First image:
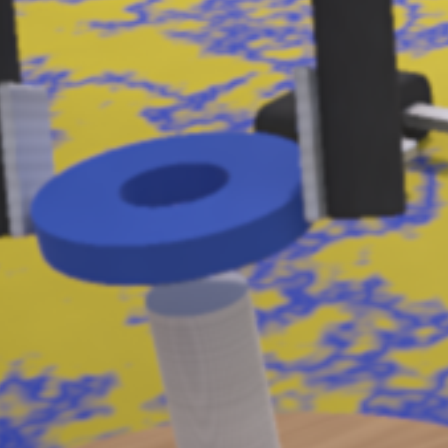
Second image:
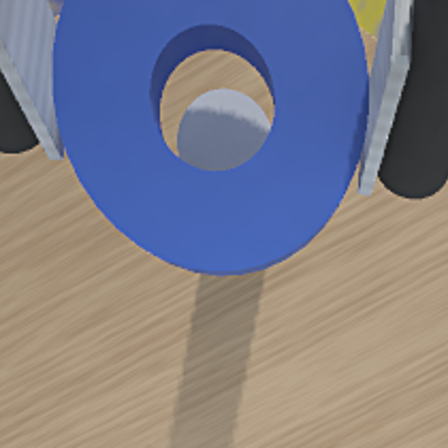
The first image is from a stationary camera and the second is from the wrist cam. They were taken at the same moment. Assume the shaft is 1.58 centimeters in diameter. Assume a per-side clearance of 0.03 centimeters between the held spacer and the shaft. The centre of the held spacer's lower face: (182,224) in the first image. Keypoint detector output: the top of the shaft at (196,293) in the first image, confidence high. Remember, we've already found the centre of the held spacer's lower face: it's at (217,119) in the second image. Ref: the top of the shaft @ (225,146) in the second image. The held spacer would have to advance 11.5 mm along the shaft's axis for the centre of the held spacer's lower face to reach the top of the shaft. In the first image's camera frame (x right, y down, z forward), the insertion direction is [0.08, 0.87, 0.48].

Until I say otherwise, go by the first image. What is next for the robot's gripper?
It's lined up and straight, so slide it straight on.
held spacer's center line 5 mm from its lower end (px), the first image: (176,193)
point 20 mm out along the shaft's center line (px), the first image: (171,171)
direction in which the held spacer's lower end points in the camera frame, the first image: [0.08, 0.87, 0.49]
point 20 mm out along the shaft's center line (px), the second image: (211,93)
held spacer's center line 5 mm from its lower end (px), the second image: (213,104)
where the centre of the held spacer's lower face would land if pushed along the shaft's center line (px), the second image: (225,146)
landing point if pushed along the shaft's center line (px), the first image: (196,293)
